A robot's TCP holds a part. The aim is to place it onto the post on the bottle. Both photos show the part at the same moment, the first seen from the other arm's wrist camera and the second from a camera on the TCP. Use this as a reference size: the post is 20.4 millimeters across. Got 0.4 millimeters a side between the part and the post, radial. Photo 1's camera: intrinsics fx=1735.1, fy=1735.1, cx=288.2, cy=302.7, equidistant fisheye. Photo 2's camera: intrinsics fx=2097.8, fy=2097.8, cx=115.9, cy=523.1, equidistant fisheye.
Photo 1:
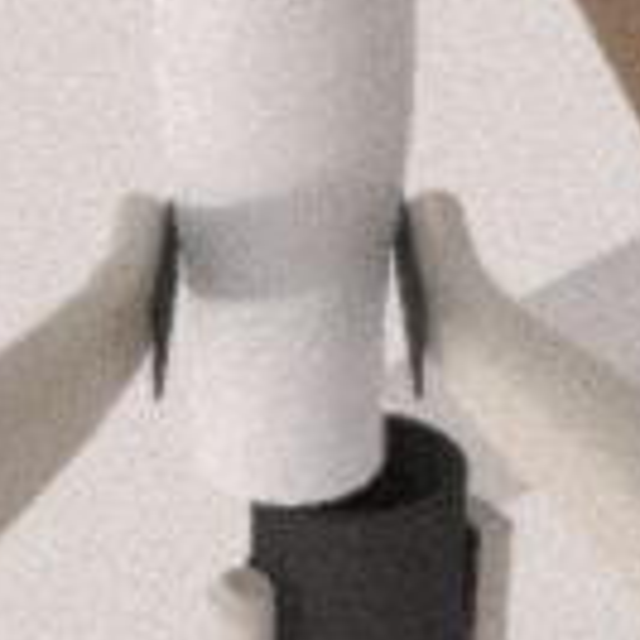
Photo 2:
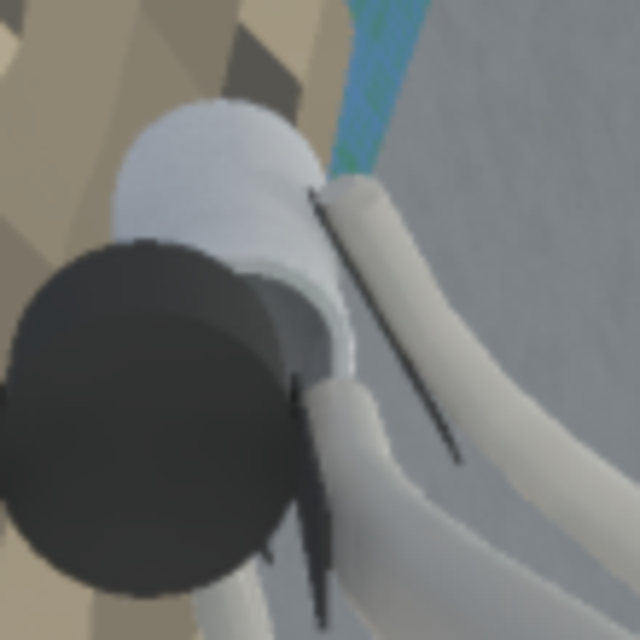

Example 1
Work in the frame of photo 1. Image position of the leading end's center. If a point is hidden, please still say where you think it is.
(359,461)

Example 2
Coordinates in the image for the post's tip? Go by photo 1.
(289,456)

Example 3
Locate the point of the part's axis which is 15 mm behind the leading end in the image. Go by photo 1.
(357,571)

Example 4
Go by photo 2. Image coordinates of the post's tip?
(245,360)

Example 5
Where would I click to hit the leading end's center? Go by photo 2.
(145,370)

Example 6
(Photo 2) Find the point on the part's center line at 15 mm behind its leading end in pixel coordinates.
(146,426)

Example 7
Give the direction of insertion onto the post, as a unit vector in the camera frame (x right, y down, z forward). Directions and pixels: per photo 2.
[0.01, -0.38, 0.92]

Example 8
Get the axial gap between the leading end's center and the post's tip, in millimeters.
3.6

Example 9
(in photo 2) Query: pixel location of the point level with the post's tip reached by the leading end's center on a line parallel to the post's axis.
(145,358)

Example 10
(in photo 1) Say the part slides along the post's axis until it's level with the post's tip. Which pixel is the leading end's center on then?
(359,433)

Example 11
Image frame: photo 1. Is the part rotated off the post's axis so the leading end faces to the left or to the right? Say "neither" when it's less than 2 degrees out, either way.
neither

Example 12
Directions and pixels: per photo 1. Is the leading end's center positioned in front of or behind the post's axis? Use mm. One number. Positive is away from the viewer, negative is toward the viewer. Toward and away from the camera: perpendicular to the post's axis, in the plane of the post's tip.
5.1

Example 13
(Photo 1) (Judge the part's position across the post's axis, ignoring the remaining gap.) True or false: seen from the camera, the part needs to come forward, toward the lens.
True

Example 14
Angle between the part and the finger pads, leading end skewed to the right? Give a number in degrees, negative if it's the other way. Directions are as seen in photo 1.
0

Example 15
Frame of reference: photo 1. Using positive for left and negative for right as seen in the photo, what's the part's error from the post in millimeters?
-7.8 mm

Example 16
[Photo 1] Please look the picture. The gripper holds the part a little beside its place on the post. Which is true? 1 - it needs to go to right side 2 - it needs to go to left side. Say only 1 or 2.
2
